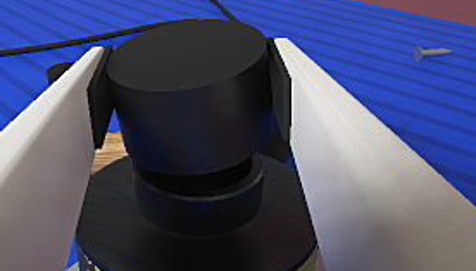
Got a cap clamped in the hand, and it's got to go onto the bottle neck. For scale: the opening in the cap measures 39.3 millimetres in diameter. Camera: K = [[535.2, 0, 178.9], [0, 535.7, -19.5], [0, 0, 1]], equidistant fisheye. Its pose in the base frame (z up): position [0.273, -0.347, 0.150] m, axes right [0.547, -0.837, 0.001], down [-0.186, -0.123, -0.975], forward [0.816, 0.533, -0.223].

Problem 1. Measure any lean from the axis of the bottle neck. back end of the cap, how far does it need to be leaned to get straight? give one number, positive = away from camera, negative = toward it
+4°
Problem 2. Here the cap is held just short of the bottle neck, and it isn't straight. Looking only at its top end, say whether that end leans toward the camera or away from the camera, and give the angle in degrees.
Toward the camera, 4°
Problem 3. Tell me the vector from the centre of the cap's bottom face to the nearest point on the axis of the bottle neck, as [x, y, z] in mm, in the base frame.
[-0.5, -0.5, 0.0]
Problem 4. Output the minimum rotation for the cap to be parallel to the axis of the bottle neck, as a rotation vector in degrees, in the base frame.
[6, 8, 0]
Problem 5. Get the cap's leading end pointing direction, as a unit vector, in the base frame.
[0.15, -0.10, -0.98]
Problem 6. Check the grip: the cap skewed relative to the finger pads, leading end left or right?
Right
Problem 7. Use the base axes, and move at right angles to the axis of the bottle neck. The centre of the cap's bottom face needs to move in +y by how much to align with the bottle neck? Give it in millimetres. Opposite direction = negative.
0
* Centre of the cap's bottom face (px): [198, 129]
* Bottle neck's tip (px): [198, 160]
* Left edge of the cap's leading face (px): [124, 137]
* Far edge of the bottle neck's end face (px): [199, 130]
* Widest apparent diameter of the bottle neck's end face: 127 px
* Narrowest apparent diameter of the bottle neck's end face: 66 px
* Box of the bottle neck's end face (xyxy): [135, 130, 262, 197]
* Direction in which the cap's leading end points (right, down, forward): [0.16, 0.94, 0.29]
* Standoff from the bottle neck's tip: 10 mm
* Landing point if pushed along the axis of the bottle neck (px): [198, 159]
